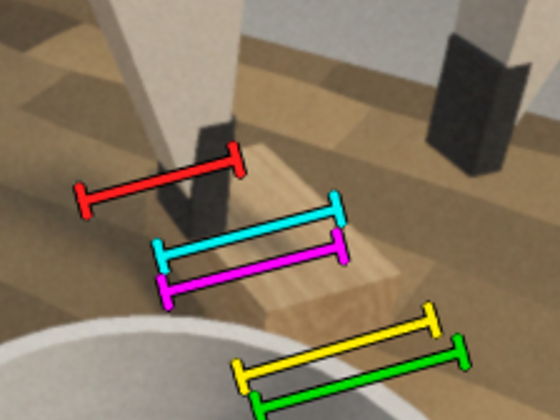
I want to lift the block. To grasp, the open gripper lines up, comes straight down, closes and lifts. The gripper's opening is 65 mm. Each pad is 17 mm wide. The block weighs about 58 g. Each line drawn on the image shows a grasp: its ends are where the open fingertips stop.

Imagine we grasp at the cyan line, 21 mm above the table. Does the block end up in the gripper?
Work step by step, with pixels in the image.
Open fingertips: [160, 256] and [337, 209]
Way in: clear.
The fingers overlap it by 6 mm from their tips.
Width at the pads: 44 mm
Once gripped, the pads press on it head-on.
Weight: about 58 g
Center of mass: [260, 250], 1 mm horizontally from the middle of where it's gripped
The pads can hold that.
Answer: Yes.
